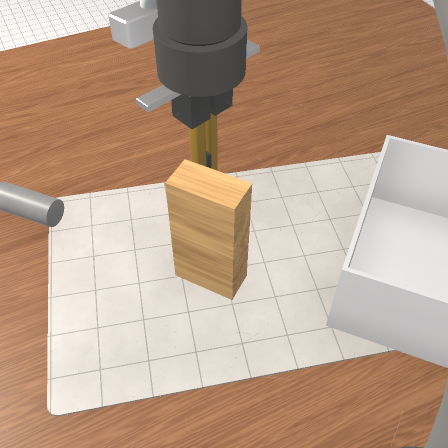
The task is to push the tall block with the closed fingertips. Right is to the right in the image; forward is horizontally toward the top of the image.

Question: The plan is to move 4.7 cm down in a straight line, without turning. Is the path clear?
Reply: Yes.
